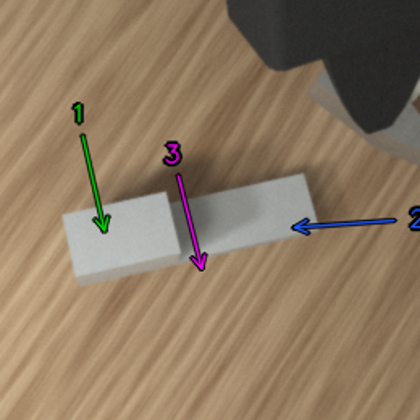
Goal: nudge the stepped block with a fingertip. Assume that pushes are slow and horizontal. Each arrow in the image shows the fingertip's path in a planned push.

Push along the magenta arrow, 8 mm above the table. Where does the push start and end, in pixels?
From (178, 175) to (201, 268)

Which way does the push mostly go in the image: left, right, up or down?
down

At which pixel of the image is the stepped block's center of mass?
(157, 234)

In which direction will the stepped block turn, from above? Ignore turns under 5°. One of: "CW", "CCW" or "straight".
CW
